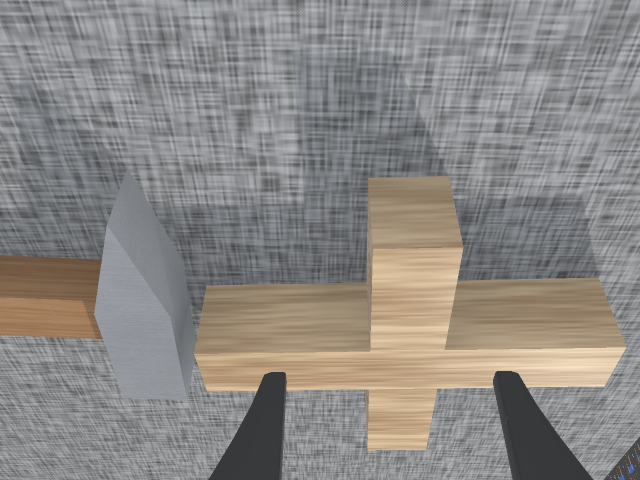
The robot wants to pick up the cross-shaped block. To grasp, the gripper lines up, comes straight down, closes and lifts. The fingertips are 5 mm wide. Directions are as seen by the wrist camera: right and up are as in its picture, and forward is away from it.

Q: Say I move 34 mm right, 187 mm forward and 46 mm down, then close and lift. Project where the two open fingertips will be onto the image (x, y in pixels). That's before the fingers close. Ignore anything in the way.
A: (374, 383) and (455, 383)

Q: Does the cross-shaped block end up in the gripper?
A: No
